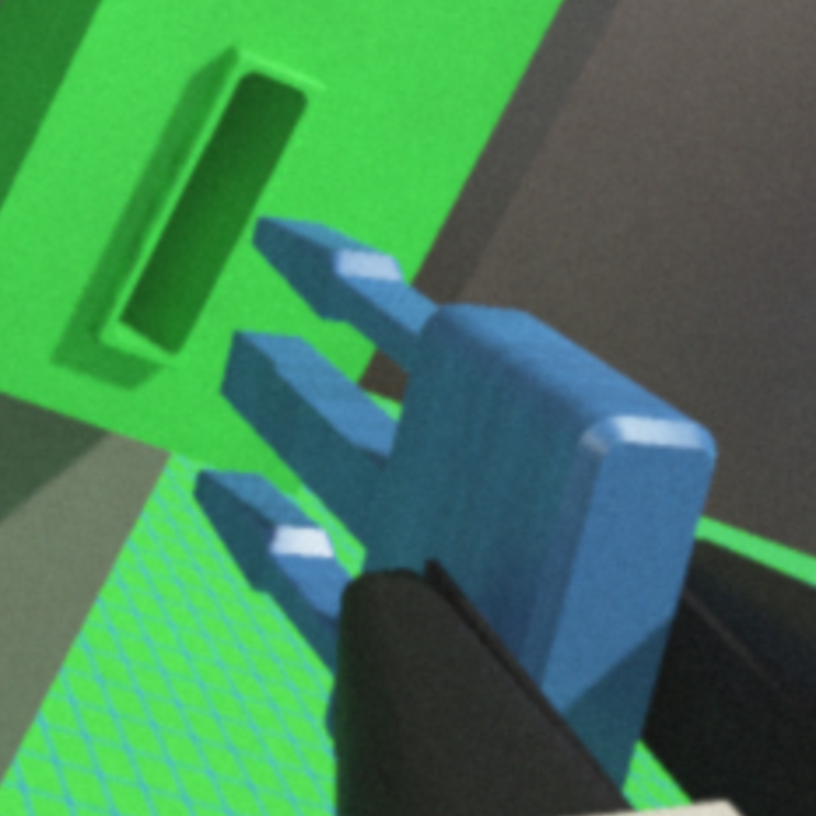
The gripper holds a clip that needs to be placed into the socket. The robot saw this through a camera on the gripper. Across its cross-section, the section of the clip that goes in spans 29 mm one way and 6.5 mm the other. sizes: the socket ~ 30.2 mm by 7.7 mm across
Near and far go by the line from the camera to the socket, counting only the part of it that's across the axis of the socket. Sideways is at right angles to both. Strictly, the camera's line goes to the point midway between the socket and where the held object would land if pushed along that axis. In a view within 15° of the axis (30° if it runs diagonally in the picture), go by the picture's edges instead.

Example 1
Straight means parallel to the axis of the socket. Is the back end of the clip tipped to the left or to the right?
right
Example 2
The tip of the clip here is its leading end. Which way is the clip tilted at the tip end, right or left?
Left
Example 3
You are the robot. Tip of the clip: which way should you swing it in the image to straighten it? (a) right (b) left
a
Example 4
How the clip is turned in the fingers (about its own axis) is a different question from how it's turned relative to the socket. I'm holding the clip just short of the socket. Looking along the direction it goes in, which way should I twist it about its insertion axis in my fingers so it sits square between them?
Counterclockwise
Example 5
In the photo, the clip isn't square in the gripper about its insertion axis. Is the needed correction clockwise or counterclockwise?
Counterclockwise
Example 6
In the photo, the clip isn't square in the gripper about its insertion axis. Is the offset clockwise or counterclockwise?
Clockwise
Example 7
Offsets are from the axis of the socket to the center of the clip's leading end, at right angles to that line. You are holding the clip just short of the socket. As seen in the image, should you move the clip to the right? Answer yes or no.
Yes
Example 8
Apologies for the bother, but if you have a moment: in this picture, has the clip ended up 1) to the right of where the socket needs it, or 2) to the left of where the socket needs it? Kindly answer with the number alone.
2
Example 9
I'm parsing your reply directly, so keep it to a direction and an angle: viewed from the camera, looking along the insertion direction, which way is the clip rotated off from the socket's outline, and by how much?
counterclockwise 13°
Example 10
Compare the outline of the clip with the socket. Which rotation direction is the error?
Counterclockwise
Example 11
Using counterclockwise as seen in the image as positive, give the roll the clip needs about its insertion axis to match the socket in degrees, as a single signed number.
-13
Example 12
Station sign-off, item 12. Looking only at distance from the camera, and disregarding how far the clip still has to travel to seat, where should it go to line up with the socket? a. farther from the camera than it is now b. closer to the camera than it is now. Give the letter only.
b
